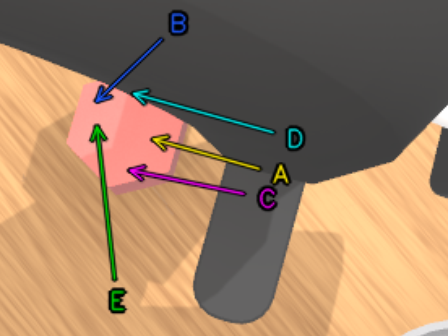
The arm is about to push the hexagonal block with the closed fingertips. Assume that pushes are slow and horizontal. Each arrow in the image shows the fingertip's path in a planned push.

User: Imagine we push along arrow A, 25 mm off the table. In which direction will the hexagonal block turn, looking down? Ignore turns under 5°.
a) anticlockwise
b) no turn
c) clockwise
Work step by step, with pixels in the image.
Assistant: The push goes from [259, 168] to [153, 139].
In the image, it goes mostly left.
The center of mass is at [129, 134].
The push's line passes through the center of mass.
Pushing left, through the center of mass, slides it with almost no turn.
Answer: b
